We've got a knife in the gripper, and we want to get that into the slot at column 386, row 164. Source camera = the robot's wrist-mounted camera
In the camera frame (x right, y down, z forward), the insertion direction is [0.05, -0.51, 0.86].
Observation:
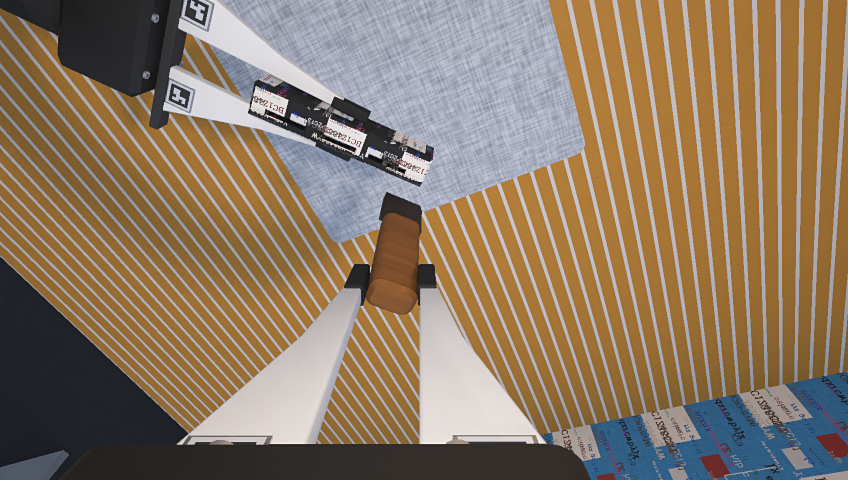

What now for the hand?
Tilt the knife's tail end 2.0° left and 2.1° to the far side, pivoting on its tip. Move the knife 16 mm left and 7 mm to the near side. Then slide it straight in.
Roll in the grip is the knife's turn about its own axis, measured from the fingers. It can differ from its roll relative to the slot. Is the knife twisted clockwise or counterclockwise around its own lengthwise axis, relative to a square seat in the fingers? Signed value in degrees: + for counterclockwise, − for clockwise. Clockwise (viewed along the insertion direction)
-23.8
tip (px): (403, 199)
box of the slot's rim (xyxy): [368, 154, 405, 174]
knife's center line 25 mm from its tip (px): (401, 217)
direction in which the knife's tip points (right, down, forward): [0.01, -0.49, 0.87]
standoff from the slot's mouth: 30 mm
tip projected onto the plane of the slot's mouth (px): (407, 180)
